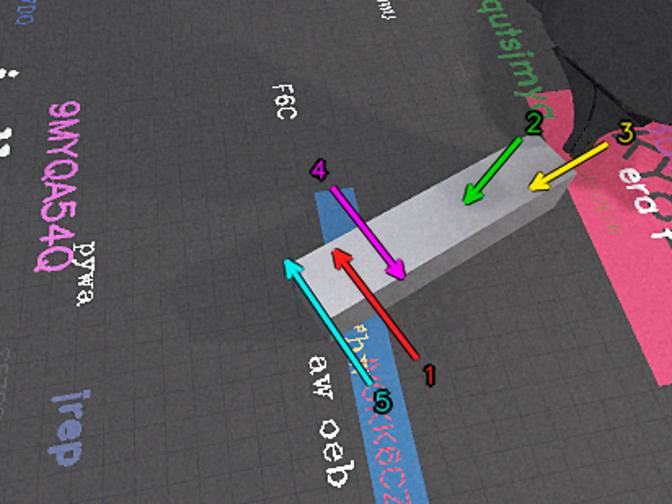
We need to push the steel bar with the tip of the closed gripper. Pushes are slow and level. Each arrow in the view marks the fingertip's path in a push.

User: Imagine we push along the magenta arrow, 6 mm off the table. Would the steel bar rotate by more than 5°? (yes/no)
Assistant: yes
